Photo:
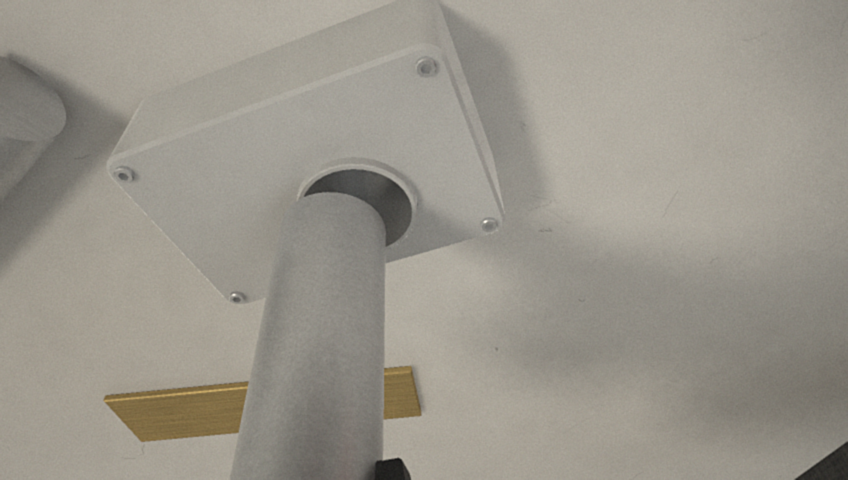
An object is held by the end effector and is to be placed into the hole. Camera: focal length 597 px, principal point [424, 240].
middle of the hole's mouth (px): [357, 213]
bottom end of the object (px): [333, 232]
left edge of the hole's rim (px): [301, 208]
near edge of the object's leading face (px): [336, 192]
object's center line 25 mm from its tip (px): [326, 301]
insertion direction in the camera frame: [-0.04, -0.69, 0.72]
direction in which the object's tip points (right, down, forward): [-0.04, -0.69, 0.72]
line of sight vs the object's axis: 43.5°
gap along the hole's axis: 8.0 mm
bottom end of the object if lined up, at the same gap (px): [355, 232]
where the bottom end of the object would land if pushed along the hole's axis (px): [335, 213]
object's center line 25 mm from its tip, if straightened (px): [326, 301]
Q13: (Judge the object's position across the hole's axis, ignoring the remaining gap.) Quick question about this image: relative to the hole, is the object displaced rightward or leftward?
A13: It's displaced leftward.
